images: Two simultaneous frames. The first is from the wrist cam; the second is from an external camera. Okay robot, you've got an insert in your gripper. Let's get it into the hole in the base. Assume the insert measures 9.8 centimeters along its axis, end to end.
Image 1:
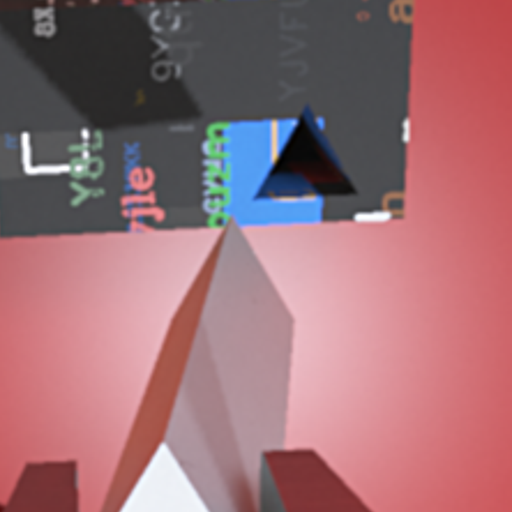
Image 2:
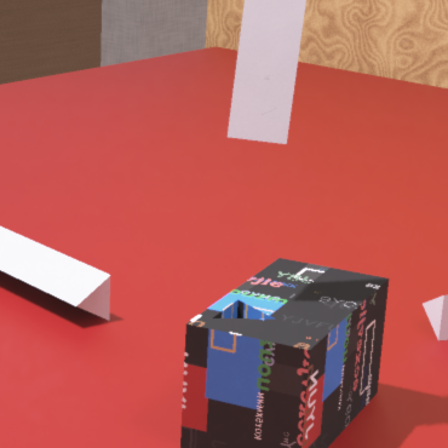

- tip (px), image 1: (232, 284)
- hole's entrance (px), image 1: (306, 166)
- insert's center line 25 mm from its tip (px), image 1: (221, 330)
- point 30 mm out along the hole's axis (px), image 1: (334, 196)
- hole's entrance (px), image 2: (242, 312)
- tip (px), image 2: (254, 139)
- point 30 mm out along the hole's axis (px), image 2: (247, 230)
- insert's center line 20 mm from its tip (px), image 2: (262, 82)
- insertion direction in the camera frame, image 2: [-0.05, 0.93, 0.37]
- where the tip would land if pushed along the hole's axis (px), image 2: (245, 289)
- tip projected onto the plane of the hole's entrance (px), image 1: (199, 212)
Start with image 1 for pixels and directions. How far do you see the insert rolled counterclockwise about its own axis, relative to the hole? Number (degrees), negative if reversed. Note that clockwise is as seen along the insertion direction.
0
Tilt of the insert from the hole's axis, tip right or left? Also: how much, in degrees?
11 degrees right
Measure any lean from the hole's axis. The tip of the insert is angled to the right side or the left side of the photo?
It is angled to the right side.
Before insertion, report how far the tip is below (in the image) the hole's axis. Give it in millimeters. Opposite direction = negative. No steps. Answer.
9.4
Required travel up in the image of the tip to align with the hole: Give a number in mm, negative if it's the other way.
9.4
